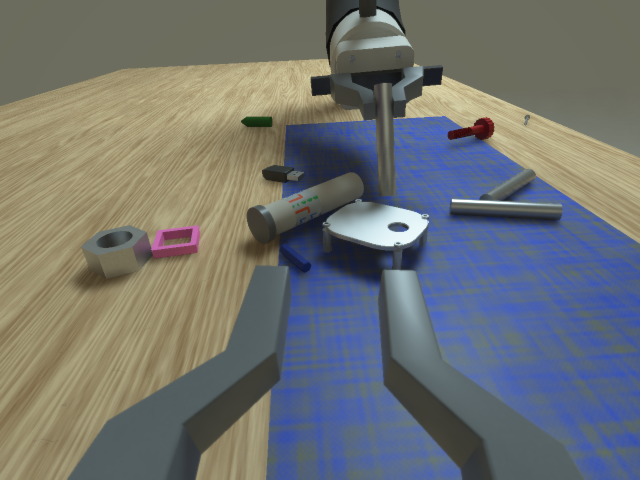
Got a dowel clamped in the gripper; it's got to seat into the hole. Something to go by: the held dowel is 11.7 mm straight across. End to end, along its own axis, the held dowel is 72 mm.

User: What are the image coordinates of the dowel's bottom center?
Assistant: (387,195)
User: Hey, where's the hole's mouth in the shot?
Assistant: (398,226)
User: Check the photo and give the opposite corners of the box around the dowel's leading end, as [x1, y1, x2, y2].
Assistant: [379, 194, 396, 196]
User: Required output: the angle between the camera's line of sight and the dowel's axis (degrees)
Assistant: 85 degrees
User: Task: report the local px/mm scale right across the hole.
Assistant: 1.7
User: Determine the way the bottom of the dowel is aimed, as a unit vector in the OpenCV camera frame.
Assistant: [0.08, 0.98, 0.18]
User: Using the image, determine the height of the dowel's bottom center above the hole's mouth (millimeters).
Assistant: 4 mm
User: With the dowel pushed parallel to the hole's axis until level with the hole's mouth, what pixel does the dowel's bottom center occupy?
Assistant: (387,200)
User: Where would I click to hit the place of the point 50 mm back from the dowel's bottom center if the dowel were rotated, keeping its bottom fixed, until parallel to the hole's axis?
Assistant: (391,120)
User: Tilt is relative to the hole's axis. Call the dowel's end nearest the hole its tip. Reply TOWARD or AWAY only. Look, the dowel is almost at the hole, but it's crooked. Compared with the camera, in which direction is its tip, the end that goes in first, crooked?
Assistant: TOWARD
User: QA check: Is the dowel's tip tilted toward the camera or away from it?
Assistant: The tip is tilted 19° toward the camera.
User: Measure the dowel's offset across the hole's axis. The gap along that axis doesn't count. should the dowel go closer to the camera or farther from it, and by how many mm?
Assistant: closer to the camera, 39 mm
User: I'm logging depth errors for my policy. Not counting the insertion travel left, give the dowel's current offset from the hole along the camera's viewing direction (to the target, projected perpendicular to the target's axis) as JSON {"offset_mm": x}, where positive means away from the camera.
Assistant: {"offset_mm": 39}
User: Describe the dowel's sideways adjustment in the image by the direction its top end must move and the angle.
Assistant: Right, 5°
